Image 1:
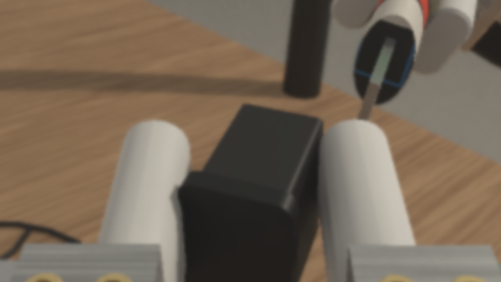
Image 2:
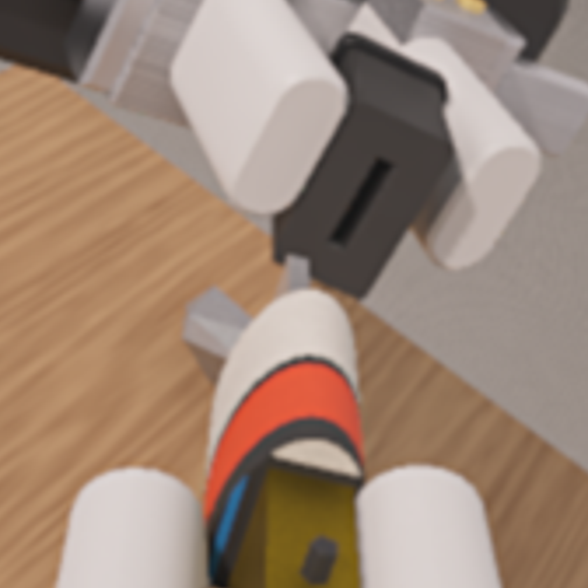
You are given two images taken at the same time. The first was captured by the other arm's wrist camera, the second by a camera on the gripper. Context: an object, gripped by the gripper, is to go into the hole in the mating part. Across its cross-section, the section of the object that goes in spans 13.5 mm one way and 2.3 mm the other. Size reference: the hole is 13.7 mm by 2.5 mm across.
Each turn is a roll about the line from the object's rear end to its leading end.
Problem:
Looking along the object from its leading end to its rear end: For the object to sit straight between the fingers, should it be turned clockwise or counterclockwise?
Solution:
clockwise

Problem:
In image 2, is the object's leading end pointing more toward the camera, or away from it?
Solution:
away

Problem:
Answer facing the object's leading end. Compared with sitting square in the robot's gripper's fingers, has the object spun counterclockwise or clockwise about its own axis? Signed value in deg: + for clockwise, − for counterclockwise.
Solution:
-16
